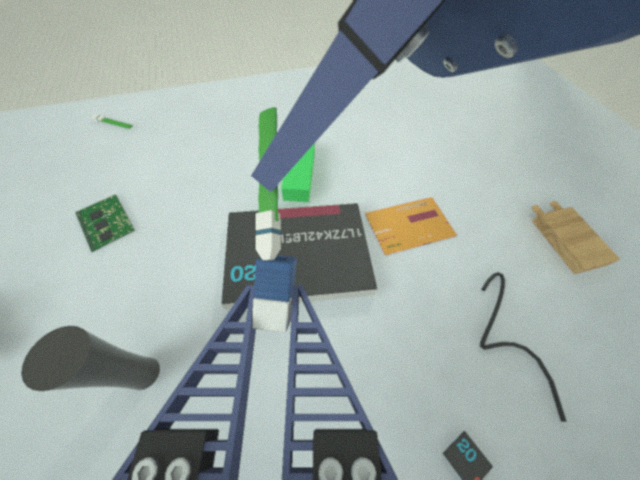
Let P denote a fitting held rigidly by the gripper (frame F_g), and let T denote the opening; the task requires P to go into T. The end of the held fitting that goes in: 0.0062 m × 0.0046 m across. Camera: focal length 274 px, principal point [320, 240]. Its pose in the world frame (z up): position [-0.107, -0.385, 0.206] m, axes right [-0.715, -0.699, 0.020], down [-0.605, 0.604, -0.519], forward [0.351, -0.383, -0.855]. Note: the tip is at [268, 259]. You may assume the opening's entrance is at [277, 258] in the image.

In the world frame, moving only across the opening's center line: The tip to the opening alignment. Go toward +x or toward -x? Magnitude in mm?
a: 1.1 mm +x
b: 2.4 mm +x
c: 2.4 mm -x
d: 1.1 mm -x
a

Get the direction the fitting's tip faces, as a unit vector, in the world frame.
[-0.68, 0.64, -0.36]

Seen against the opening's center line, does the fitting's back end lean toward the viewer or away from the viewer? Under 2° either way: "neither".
away

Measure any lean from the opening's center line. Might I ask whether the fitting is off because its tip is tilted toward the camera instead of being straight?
Yes

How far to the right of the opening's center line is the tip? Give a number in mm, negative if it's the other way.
-2.8

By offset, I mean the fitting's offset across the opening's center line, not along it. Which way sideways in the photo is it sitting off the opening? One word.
left

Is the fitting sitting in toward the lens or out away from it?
in

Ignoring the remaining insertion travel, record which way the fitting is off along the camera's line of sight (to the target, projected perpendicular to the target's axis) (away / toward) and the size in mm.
Toward, 5.5 mm

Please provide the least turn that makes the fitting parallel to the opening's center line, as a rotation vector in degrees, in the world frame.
[-12, -16, -6]

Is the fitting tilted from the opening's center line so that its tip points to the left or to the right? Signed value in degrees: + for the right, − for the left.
4

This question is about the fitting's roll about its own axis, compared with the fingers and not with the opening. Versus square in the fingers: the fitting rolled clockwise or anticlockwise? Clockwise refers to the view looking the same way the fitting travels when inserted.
clockwise

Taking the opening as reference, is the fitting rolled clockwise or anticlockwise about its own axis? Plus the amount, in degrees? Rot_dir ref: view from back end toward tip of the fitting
clockwise, 24°
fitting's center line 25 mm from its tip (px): [268, 184]
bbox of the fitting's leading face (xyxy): [262, 259, 273, 260]
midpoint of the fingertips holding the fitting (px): [266, 177]
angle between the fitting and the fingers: 57°
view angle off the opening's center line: 76°
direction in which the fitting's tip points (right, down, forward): [0.04, 0.98, -0.18]

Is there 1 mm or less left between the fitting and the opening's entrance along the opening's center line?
yes
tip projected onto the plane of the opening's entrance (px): [268, 262]
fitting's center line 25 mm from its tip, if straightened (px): [273, 179]
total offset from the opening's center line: 6.2 mm
